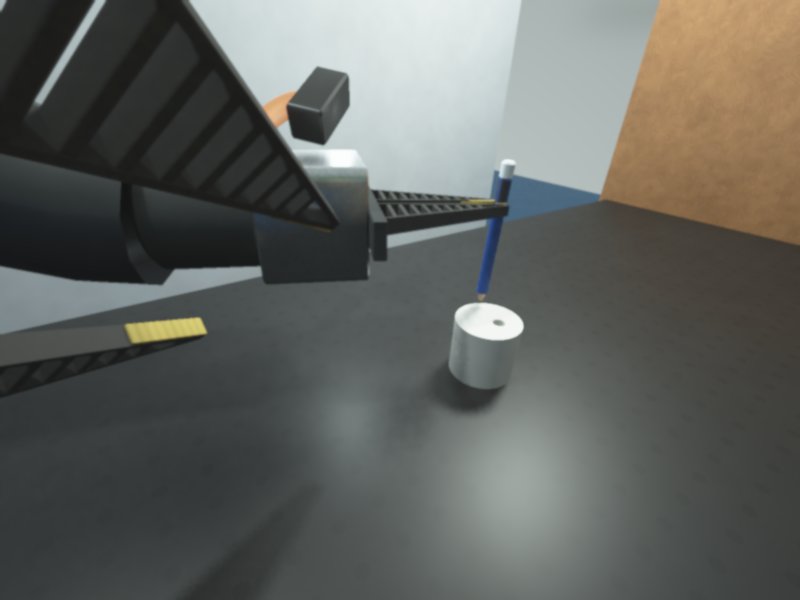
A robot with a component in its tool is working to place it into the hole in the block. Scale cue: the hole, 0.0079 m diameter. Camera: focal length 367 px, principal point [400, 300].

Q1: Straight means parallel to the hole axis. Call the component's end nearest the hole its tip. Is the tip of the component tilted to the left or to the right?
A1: The tip is tilted to the left.

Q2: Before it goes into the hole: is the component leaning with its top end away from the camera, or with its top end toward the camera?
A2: toward

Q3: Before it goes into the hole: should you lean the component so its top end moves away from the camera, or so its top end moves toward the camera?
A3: away

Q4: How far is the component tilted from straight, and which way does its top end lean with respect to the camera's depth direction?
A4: 3 degrees, top end toward the camera

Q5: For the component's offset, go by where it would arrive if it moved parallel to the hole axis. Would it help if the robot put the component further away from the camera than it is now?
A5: No

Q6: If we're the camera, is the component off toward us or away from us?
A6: away from us

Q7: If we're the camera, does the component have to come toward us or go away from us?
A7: toward us

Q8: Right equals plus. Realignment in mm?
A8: 14.2 mm
